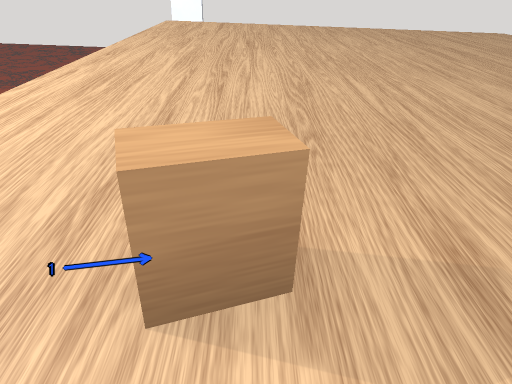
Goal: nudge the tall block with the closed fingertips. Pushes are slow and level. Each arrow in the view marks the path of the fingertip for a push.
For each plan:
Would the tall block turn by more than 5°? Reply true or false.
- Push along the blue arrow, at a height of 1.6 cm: false
